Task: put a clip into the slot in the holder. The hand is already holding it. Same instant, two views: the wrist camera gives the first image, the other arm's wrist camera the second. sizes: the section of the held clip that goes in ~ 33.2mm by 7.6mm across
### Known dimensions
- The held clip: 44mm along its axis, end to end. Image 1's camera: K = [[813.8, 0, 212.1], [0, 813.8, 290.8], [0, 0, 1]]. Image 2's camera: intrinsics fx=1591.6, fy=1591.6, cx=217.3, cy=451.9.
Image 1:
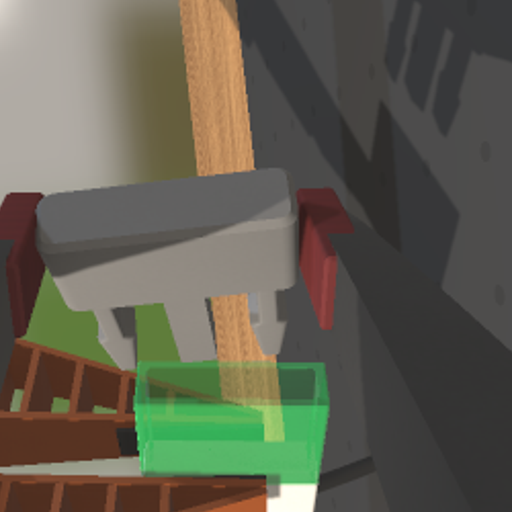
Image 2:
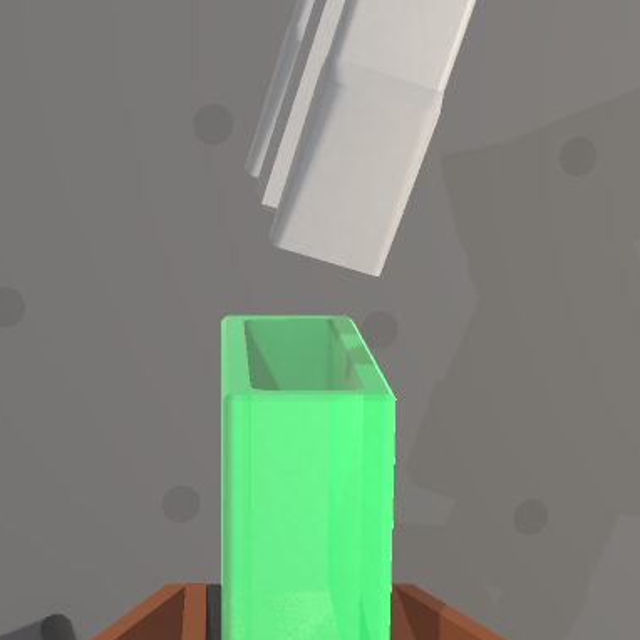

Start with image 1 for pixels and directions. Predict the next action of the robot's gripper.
Tilt the clip's tail end 6° right and 17° to the far side, pivoting on its leading end. Twist it 4° clockwise, as seen from its tail end. Move the clip 6 mm right. Then push it straight in.

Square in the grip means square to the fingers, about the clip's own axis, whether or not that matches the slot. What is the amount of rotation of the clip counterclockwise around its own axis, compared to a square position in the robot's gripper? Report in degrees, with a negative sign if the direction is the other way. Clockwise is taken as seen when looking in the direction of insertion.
1
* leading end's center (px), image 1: (198, 344)
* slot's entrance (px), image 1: (231, 382)
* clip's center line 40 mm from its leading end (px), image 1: (167, 221)
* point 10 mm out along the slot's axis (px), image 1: (232, 347)
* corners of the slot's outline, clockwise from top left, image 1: (147, 367), (315, 368), (319, 399), (144, 398)
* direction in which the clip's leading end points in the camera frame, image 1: [0.10, 0.50, 0.86]
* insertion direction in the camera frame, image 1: [0.00, 0.74, 0.68]
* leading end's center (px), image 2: (304, 216)
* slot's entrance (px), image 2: (296, 349)
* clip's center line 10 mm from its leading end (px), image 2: (348, 84)
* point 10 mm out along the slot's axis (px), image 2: (298, 223)
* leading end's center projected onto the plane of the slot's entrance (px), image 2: (302, 363)
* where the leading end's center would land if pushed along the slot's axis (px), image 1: (199, 383)
